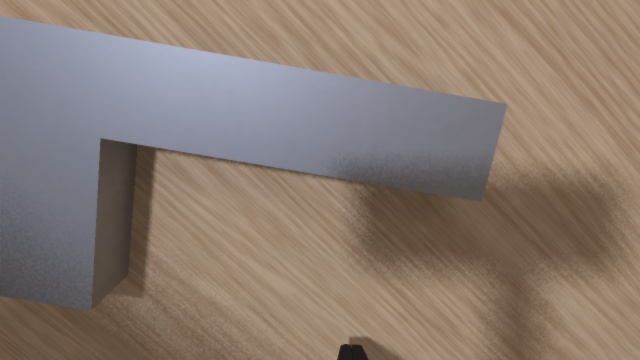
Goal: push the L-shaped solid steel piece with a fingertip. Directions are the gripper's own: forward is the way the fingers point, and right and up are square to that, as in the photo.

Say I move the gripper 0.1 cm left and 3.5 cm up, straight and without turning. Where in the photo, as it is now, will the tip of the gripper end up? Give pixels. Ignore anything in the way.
(349, 258)

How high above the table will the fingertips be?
1.1 cm

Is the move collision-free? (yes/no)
yes

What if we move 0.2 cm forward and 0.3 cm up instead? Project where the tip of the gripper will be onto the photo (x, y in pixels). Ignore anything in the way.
(350, 341)
